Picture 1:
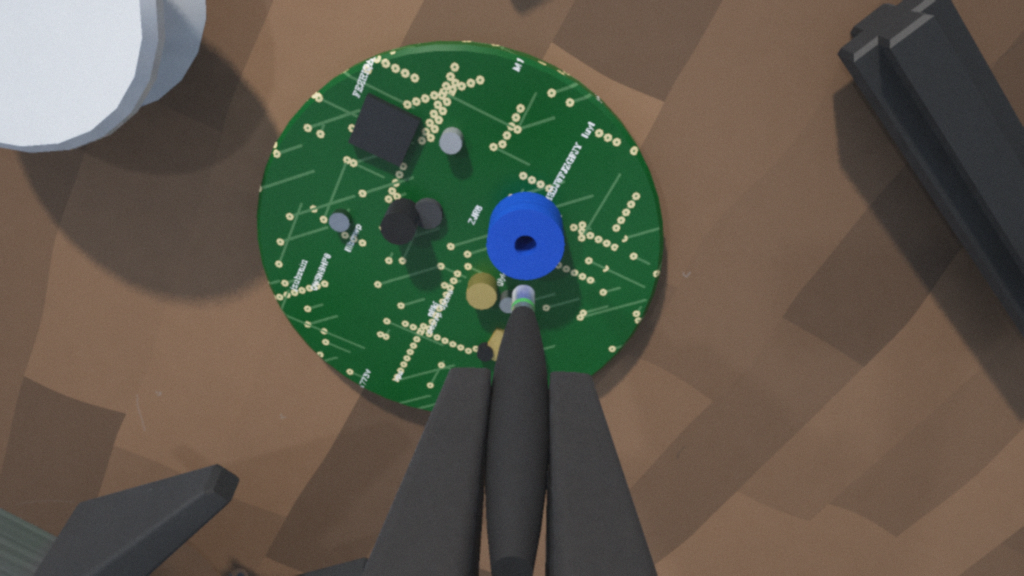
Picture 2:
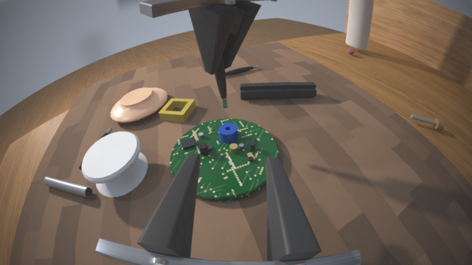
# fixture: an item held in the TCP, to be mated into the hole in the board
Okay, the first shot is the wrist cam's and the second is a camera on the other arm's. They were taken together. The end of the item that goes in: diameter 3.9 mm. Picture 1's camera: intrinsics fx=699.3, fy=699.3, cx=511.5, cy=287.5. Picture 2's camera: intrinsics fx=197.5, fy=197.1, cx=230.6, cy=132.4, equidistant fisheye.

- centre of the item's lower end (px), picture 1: (523, 294)
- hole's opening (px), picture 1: (525, 245)
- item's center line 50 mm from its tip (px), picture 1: (515, 494)
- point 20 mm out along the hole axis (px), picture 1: (523, 294)
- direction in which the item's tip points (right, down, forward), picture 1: [0.03, -0.42, 0.91]
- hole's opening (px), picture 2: (227, 128)
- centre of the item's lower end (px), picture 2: (225, 107)
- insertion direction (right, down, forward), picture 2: [0.07, 0.76, 0.64]
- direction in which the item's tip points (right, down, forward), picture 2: [0.13, 0.79, 0.60]
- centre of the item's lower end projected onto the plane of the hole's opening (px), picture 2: (227, 128)
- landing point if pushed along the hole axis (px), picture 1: (525, 244)
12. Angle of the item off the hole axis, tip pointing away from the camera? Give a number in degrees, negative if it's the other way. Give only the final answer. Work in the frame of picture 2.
-3
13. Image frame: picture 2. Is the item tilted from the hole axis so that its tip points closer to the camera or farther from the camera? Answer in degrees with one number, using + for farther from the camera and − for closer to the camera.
-3
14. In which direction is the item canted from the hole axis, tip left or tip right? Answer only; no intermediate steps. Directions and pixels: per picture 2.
right
